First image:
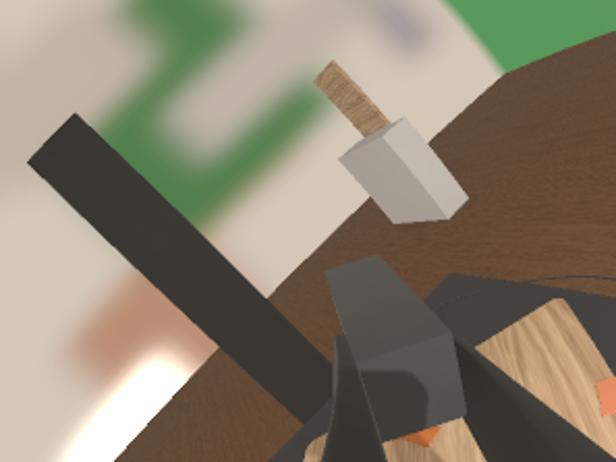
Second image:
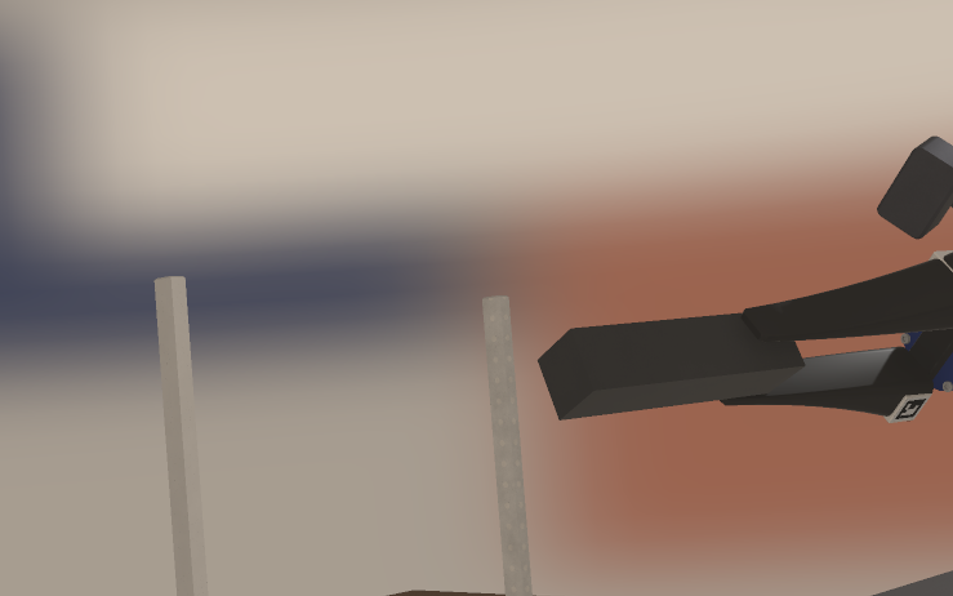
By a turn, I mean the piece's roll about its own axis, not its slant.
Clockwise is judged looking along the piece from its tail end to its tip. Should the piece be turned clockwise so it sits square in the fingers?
Yes

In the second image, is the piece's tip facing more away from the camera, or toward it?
Toward
